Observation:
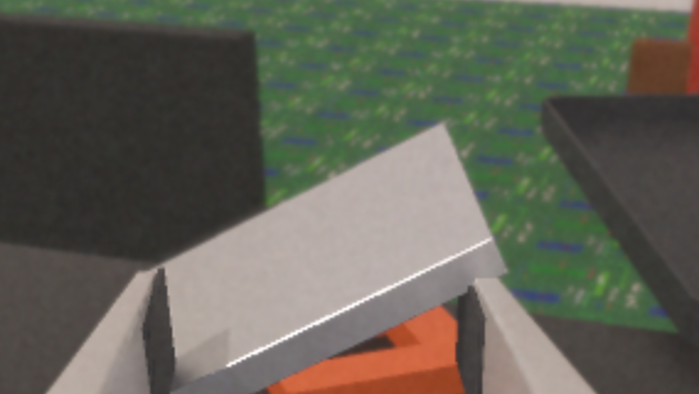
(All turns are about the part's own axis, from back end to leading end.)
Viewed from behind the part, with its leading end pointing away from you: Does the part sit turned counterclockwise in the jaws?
Yes

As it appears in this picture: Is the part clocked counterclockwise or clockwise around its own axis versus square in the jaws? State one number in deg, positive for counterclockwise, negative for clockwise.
+26

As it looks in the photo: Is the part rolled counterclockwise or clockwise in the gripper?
Counterclockwise
